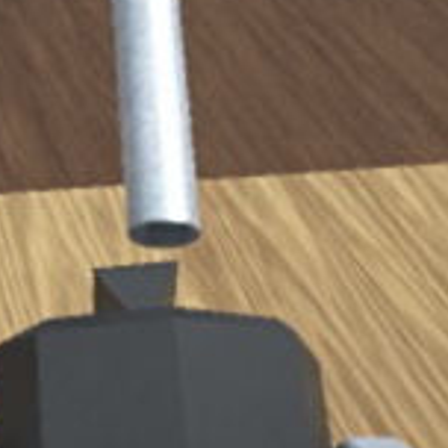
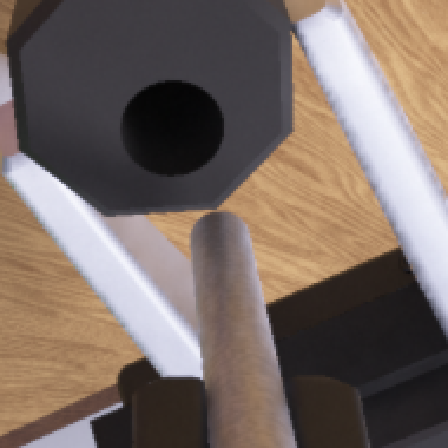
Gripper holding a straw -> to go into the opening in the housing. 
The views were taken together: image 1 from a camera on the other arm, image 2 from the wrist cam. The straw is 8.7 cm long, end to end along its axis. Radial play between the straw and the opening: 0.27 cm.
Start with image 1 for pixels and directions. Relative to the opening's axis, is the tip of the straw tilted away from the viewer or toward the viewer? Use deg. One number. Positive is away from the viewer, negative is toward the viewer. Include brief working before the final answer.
Tip at [163, 234]
20 mm back along its center line: [149, 59]
If it were straight, that would be at [145, 49]
The difference has a component of 8.6 px away from the viewer
At about 3.67 px/mm, that's 8.6 / 3.67 = 2.3 mm
Its back end leans asin(2.3 / 20) = 7° that way, so its tip points toward the viewer
So: -7
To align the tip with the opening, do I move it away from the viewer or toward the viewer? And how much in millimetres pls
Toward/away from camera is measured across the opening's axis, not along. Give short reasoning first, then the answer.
Image 1: tip at [163, 234], opening at [154, 333]
Image 2: tip at [219, 239], opening at [172, 128]
Let g be the gap along the axis, d the offset away from image 1's camera, and s the offset to the right in image 1
s ≈ 2.0 mm
In image 1 it looks 9.2 mm out along the axis: 0.97 g - 0.22 d = 9.2
In image 2 it looks 13.8 mm out along the axis: 0.38 g - 0.91 d - 0.18 s = 13.8
Solving: g = 6.6 mm, d = -12.8 mm
So: Away, 12.8 mm
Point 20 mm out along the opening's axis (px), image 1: [137, 149]
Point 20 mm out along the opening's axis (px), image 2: [178, 199]
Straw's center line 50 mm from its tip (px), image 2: [251, 441]
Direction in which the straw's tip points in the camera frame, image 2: [0.00, -0.29, 0.96]
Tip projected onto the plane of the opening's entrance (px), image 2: [216, 215]
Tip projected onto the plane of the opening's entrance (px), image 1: [170, 300]
